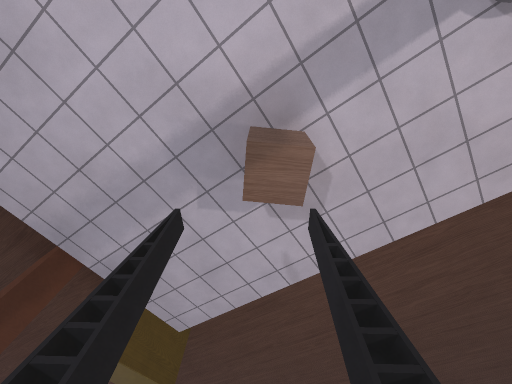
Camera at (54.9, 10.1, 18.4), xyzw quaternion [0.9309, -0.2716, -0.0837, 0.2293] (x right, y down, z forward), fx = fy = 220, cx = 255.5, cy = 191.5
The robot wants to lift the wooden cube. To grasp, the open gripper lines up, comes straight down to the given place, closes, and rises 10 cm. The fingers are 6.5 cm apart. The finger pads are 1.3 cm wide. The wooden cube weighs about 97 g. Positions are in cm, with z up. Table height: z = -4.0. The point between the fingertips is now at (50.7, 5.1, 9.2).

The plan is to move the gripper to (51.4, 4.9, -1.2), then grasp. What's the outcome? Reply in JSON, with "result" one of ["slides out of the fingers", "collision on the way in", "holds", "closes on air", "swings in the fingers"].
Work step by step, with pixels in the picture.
Open fingertips: (226, 151) and (297, 150)
Their height above the table: 2.8 cm
Way in: a finger hits the wooden cube at (300, 168).
Answer: {"result": "collision on the way in"}

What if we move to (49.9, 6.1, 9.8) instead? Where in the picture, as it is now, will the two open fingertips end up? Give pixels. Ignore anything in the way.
(151, 218) and (286, 218)

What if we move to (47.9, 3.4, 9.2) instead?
(166, 260) and (278, 261)
